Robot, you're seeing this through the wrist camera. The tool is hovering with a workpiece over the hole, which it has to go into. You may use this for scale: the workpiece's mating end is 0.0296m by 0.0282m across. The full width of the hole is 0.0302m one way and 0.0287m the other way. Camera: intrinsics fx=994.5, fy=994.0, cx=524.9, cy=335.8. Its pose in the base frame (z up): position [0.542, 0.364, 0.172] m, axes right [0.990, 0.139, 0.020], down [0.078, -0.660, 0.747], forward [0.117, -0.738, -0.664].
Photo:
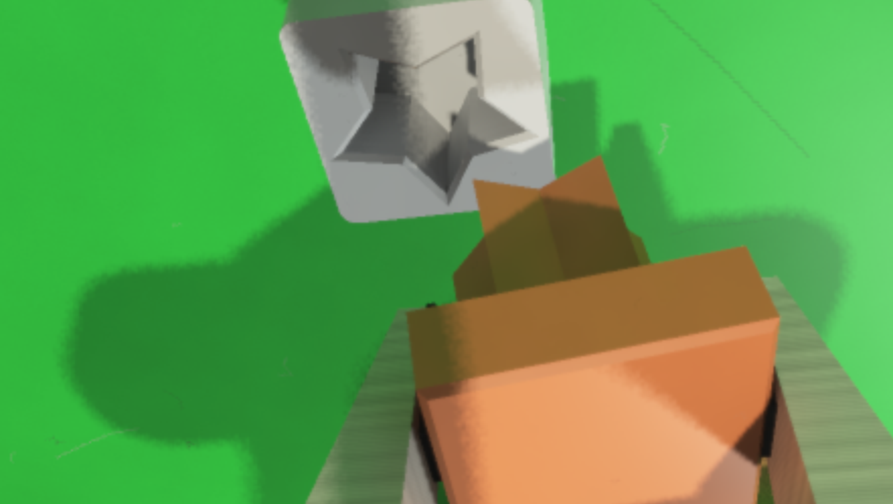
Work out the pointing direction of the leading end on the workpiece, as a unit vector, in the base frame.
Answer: [-0.14, -0.04, -0.99]

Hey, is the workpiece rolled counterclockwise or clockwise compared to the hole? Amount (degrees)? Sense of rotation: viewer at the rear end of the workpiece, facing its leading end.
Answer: 1 degree clockwise

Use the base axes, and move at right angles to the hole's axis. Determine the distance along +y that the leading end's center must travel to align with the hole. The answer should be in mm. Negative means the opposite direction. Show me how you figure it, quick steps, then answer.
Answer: Move right ≈ -18.0 mm, along [0.99, 0.10, 0.00]
Move to the far side ≈ -6.6 mm, along [0.10, -0.99, 0.00]
y: -18.0 × 0.1 + -6.6 × -0.99 = 4.7 mm
Answer: 4.7

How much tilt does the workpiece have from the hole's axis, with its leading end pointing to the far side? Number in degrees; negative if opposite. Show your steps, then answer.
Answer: Leading end at [544, 233]
30 mm back along its center line: [586, 384]
If it were straight, that would be at [552, 390]
The difference has a component of 4.0 px to the near side
At about 4.87 px/mm, that's 4.0 / 4.87 = 0.8 mm
Its rear end leans asin(0.8 / 30) = 2° that way, so its leading end points to the far side
Answer: 2

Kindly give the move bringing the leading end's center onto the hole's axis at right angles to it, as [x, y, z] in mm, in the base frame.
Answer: [-18.5, 4.8, 0.0]

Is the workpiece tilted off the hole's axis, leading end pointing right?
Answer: no

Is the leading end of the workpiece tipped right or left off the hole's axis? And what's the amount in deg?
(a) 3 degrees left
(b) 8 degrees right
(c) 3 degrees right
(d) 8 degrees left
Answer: d

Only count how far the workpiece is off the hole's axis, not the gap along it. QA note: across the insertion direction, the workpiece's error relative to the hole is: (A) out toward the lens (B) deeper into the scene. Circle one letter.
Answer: B

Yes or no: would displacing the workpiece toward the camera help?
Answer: Yes

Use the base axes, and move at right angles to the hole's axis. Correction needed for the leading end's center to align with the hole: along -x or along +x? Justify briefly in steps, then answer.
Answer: Move right ≈ -18.0 mm, along [0.99, 0.10, 0.00]
Move to the far side ≈ -6.6 mm, along [0.10, -0.99, 0.00]
x: -18.0 × 0.99 + -6.6 × 0.1 = -18.5 mm
Answer: -x

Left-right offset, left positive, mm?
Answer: -18.0 mm

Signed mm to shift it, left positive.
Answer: 18.0 mm
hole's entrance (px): [427, 120]
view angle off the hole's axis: 36 degrees
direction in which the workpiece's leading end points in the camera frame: [-0.17, -0.72, 0.67]
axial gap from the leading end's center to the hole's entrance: 18.3 mm
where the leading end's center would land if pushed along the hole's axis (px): [540, 156]
